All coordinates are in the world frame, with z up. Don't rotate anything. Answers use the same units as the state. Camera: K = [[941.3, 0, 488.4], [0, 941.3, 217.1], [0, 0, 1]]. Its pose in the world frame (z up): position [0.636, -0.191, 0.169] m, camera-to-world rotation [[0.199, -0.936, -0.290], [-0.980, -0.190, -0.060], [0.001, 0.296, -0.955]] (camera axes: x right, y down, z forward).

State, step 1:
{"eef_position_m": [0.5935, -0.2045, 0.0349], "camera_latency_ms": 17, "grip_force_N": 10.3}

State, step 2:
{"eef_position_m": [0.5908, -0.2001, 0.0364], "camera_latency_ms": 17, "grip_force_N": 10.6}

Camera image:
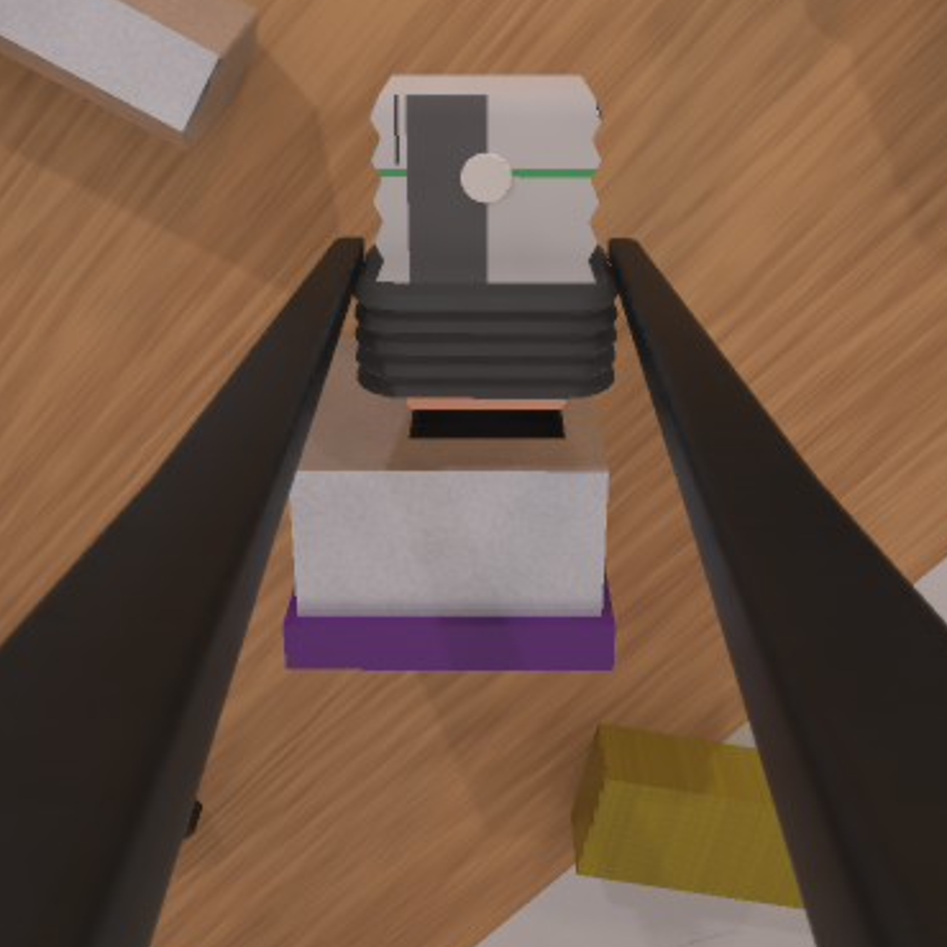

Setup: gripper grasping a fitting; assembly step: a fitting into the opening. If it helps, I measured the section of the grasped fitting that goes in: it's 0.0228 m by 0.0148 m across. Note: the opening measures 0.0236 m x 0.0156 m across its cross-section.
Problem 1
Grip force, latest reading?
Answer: 10.6 N
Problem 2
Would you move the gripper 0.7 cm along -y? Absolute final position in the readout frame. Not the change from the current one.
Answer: [0.5908, -0.2071, 0.0364]
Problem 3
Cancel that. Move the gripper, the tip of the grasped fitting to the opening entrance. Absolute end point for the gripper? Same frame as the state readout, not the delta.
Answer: [0.5816, -0.2022, 0.0272]
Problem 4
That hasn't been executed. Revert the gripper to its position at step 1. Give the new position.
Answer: [0.5935, -0.2045, 0.0349]
